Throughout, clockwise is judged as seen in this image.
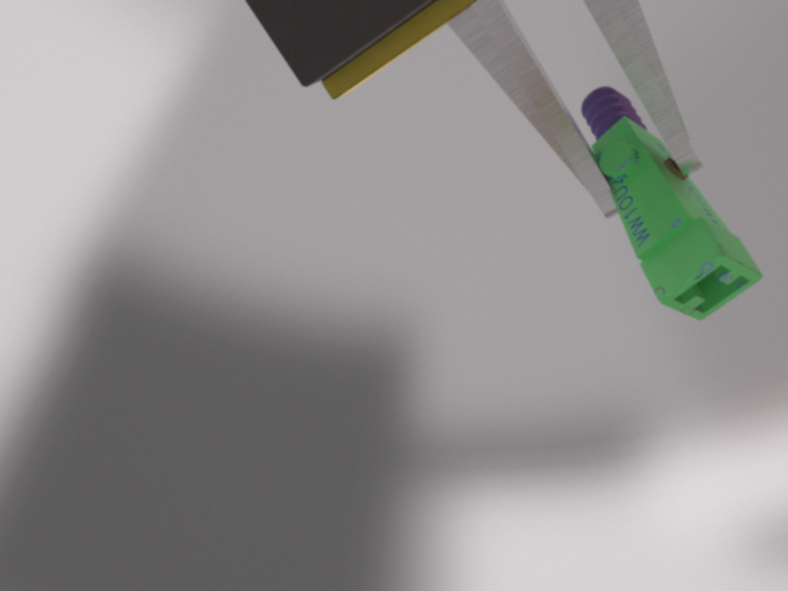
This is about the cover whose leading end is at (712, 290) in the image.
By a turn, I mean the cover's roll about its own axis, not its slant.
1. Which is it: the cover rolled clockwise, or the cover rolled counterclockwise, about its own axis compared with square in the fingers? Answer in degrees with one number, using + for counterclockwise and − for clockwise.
16
